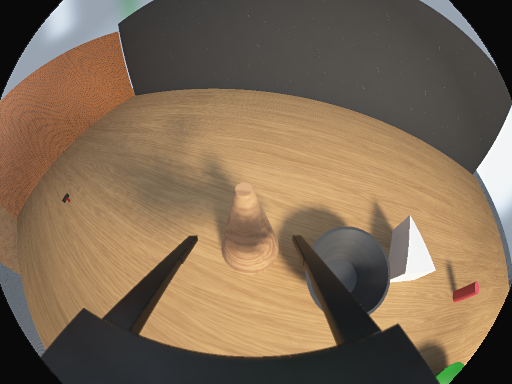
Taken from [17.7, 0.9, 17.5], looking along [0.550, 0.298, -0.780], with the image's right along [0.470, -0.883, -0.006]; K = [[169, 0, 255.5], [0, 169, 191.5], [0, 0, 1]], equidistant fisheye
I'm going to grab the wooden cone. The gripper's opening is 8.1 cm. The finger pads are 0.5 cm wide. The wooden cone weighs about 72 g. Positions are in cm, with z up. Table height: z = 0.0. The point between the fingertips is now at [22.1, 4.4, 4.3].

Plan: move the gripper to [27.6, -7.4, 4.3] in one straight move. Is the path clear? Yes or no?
No

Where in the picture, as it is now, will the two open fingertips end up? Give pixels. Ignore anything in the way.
[345, 241] and [402, 231]
